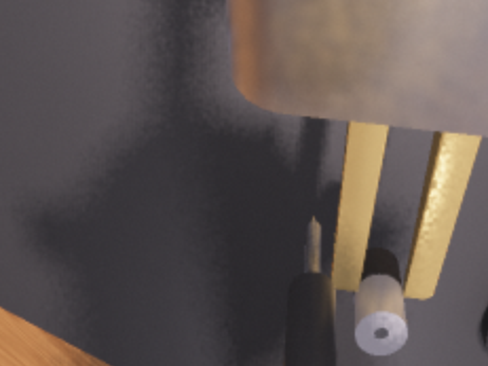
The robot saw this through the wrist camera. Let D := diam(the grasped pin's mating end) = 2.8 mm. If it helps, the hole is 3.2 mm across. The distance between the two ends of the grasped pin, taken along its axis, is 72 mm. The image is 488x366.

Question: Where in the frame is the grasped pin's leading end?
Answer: x=313, y=218

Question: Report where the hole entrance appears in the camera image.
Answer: x=381, y=334

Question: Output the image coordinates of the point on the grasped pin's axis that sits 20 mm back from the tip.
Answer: x=312, y=273

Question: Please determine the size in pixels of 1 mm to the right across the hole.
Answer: 4.3

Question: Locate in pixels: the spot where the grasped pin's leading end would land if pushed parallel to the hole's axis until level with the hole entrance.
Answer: x=314, y=205

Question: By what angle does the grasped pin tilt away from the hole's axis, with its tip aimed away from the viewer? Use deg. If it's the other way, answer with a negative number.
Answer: -5

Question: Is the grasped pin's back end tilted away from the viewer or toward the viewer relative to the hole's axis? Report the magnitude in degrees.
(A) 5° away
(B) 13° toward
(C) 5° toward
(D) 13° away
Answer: A

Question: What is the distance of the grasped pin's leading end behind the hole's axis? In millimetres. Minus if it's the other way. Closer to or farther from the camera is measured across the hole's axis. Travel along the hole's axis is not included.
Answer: -32.1

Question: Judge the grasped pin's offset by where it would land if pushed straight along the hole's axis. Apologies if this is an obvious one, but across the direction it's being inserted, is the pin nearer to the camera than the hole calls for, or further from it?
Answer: nearer

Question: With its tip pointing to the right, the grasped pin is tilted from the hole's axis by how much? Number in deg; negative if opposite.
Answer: -1

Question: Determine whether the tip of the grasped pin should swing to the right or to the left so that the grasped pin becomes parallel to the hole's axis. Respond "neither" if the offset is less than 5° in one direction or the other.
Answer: neither

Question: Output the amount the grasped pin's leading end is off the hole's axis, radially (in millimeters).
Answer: 35.1 mm
